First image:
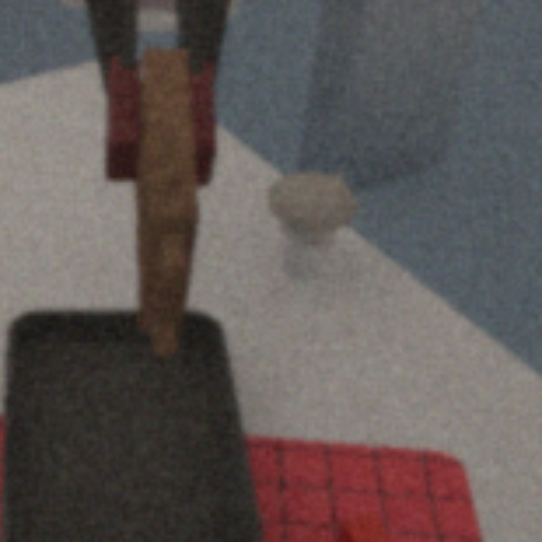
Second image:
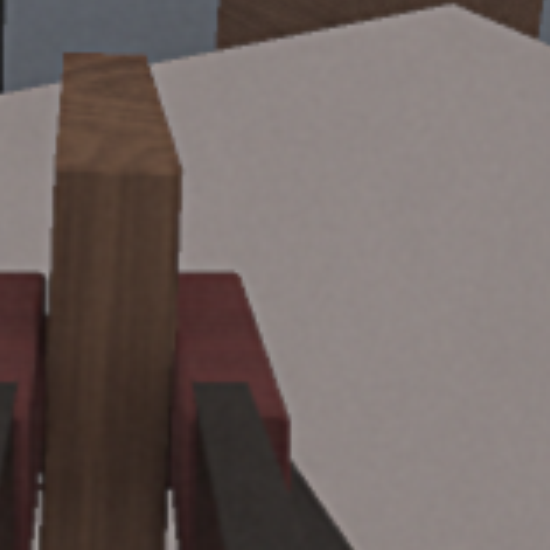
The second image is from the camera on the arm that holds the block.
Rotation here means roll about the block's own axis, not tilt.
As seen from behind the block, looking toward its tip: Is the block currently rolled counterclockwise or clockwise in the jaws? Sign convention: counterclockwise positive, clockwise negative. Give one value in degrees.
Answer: -2
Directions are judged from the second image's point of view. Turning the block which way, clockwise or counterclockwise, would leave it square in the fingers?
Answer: Counterclockwise
